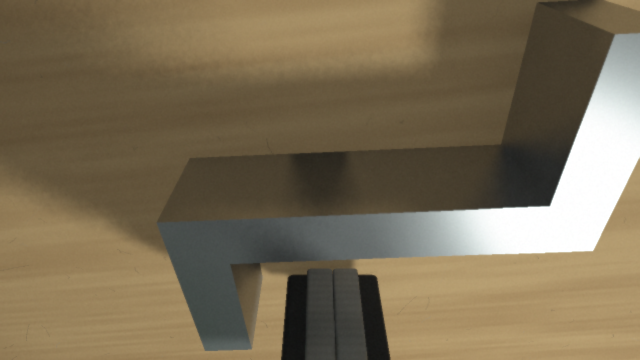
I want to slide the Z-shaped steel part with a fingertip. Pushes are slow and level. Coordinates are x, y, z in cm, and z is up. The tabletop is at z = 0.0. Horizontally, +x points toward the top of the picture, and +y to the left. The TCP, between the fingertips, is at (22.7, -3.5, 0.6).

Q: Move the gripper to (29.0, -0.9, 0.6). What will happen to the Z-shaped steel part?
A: It slides, and turns clockwise by about 30° (seen from above).
